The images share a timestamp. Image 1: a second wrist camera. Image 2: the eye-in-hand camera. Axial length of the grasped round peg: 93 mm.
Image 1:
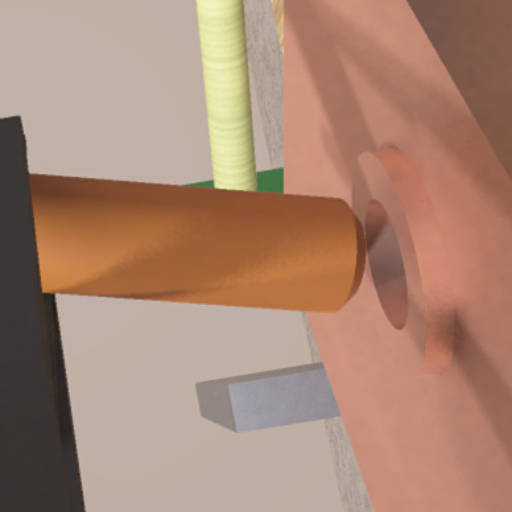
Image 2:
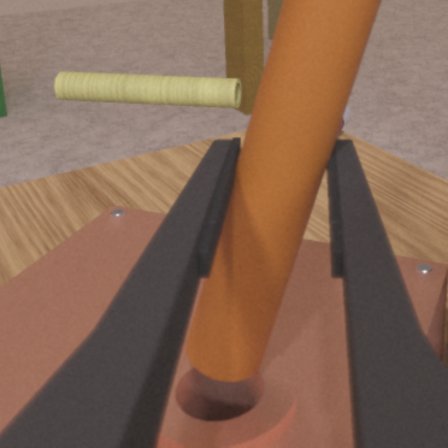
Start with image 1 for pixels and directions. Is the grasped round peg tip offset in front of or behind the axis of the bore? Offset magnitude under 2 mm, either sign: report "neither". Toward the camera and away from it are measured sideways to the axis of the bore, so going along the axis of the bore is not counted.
behind

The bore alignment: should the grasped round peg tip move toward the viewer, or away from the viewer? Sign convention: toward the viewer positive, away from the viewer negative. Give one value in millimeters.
2.9

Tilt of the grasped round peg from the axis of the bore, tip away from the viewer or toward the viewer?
away

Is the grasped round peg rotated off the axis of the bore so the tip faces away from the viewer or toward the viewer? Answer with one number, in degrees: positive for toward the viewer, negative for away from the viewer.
-10

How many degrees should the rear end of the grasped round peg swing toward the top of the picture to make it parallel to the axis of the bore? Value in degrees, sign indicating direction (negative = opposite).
-14

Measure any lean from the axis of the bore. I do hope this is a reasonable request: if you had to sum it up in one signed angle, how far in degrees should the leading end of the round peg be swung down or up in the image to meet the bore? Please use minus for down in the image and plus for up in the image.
+14°
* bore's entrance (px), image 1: [385, 264]
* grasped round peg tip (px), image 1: [349, 256]
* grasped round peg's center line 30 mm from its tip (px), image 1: [124, 239]
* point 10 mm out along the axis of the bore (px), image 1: [308, 277]
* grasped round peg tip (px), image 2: [221, 360]
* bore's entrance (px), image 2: [220, 388]
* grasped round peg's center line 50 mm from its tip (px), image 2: [291, 132]
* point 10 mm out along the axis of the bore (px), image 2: [218, 344]
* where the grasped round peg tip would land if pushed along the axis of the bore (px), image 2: [222, 376]
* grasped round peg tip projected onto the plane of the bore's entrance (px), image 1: [377, 251]
